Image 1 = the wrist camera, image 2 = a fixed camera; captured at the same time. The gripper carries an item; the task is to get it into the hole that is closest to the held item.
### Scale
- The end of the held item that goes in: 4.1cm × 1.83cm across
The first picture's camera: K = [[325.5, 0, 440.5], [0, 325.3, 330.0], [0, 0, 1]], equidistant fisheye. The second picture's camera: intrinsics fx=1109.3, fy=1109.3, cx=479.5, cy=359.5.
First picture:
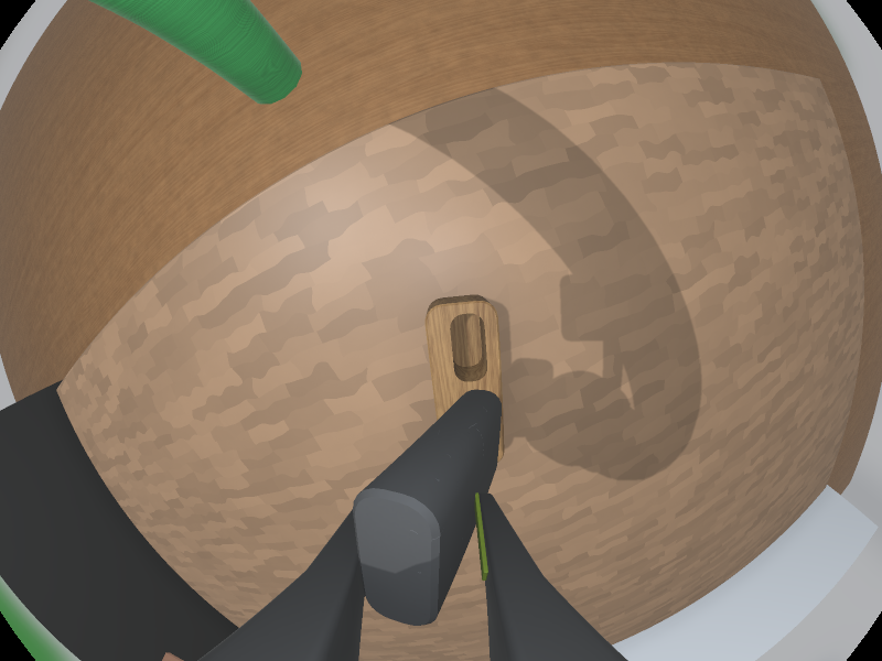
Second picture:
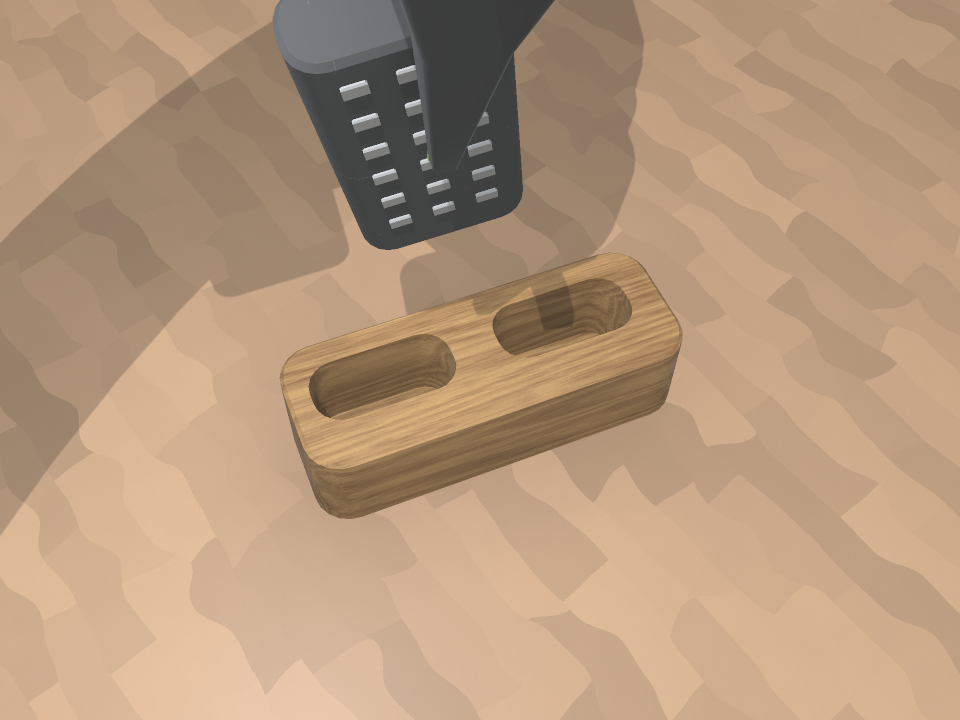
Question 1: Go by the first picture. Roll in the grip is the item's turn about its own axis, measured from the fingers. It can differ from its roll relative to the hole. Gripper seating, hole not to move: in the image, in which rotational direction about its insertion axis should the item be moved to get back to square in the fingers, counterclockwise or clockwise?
Counterclockwise

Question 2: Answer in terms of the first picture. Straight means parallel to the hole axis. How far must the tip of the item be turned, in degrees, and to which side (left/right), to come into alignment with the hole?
14.6 degrees, left

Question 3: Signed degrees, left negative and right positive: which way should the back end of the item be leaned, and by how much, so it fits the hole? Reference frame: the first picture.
+14.6°

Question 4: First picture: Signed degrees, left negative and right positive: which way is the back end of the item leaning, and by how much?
-14.6°

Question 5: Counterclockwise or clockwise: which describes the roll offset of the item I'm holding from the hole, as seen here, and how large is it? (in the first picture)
Clockwise, 6.0°.

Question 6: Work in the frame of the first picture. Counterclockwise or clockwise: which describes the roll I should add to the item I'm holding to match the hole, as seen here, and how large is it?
Counterclockwise, 6.0°.

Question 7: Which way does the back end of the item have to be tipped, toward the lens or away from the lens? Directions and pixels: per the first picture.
Away from the lens

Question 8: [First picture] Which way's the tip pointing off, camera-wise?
Away from the camera.

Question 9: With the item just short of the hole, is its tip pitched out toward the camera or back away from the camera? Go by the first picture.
Back away from the camera

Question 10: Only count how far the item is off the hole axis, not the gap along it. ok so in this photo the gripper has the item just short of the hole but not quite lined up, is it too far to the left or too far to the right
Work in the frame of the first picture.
too far to the left

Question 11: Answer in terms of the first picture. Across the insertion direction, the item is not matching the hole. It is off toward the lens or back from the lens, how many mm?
Back from the lens, 17.9 mm.
